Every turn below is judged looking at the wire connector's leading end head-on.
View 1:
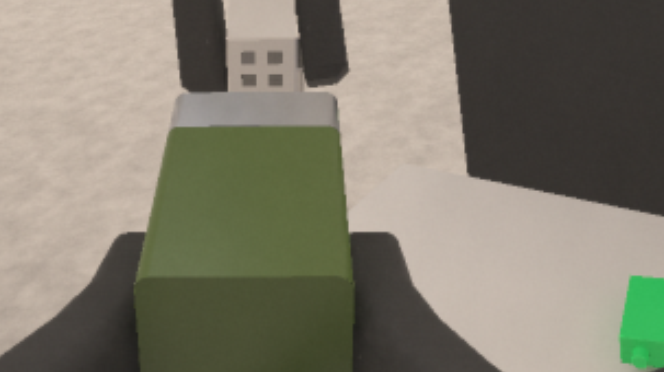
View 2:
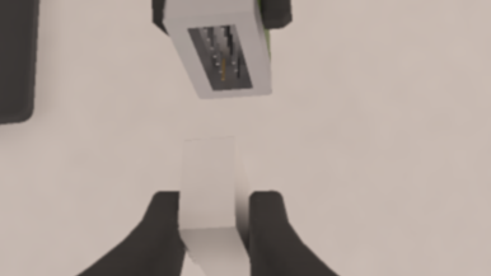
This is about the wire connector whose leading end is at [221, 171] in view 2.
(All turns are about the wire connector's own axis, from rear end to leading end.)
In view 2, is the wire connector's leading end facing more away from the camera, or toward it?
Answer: Away

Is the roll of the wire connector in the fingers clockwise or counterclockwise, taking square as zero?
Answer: Clockwise
